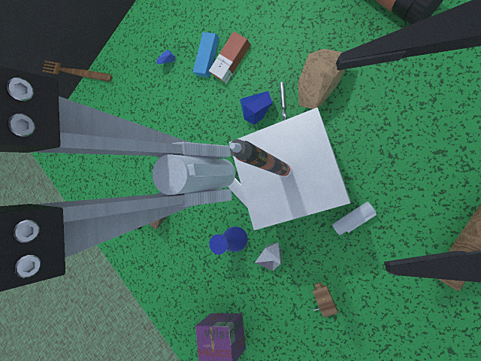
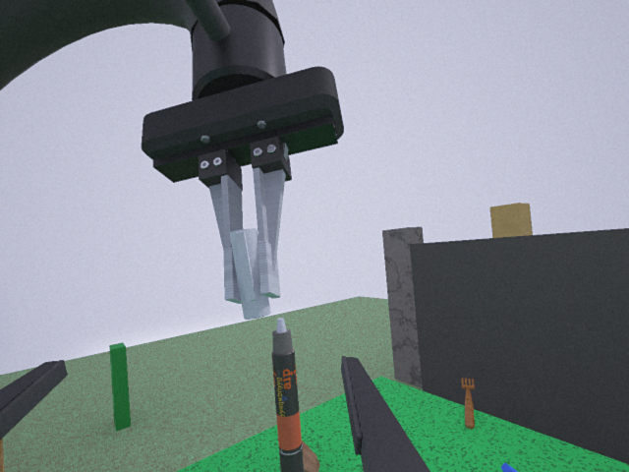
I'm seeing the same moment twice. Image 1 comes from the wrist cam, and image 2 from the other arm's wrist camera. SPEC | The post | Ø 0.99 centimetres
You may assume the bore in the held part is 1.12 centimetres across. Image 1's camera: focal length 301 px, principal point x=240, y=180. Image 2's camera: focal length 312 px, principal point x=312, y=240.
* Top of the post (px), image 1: x=232, y=145
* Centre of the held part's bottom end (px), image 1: x=222, y=173
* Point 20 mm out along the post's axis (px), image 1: x=214, y=137
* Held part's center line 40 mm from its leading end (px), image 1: x=176, y=174
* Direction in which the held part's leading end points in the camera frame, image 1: [0.36, -0.03, 0.93]
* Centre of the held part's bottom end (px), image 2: x=257, y=315
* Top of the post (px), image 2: x=280, y=318
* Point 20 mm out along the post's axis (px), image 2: x=277, y=278
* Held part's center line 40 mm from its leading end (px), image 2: x=244, y=239
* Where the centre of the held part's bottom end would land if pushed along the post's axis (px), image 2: x=257, y=317
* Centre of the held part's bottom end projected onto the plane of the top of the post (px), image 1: x=222, y=173
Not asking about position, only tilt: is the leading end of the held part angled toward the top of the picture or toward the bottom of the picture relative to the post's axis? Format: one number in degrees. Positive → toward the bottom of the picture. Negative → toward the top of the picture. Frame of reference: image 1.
-6
